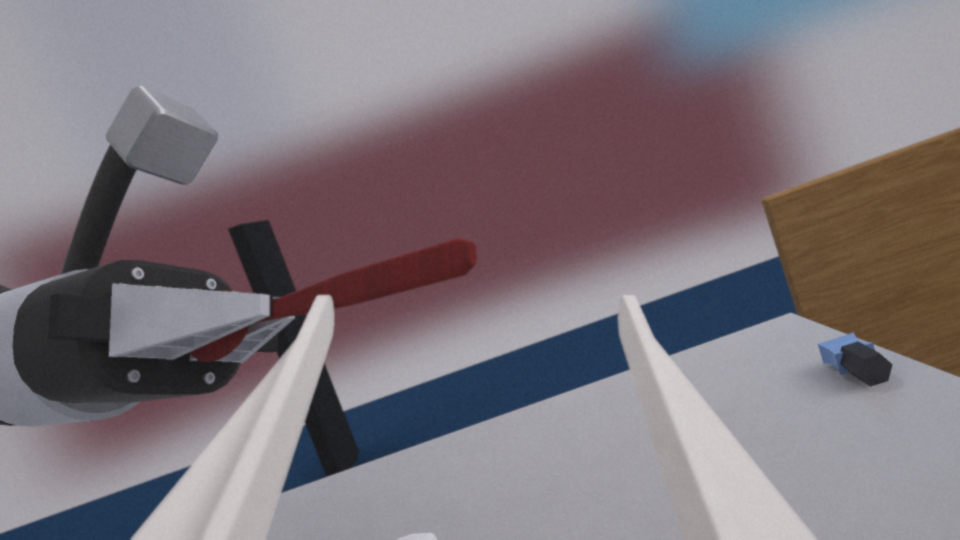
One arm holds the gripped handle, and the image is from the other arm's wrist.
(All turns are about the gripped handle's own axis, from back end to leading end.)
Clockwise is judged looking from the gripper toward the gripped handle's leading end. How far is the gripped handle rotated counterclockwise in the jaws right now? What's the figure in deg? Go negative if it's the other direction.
+5
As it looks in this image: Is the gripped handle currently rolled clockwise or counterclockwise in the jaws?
clockwise
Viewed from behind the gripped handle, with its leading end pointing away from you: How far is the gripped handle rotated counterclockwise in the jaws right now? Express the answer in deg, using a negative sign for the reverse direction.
+5
